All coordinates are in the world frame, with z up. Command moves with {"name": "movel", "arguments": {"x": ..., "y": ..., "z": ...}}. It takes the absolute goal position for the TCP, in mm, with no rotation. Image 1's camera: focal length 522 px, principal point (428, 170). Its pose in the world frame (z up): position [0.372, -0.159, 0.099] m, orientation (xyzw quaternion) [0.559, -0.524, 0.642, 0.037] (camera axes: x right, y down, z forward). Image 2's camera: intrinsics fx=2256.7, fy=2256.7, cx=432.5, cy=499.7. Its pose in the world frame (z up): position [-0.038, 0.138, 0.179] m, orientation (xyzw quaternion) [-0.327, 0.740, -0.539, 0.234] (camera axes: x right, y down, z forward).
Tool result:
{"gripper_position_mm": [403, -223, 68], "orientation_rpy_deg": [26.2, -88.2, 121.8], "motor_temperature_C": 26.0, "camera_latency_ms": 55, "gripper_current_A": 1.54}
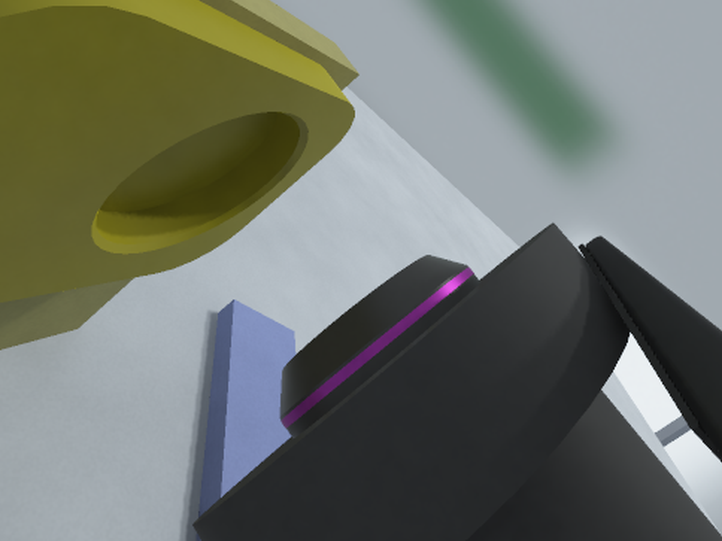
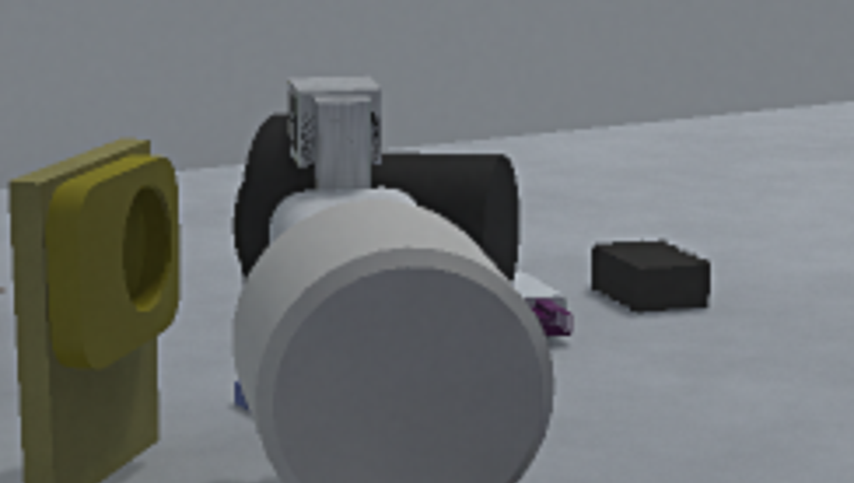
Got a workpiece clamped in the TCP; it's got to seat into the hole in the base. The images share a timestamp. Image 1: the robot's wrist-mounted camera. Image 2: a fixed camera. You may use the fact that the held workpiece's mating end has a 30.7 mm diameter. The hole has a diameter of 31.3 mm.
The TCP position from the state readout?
[403, -223, 68]
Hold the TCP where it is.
{"name": "movel", "arguments": {"x": 403, "y": -223, "z": 68}}
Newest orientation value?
[26.2, -88.2, 121.8]
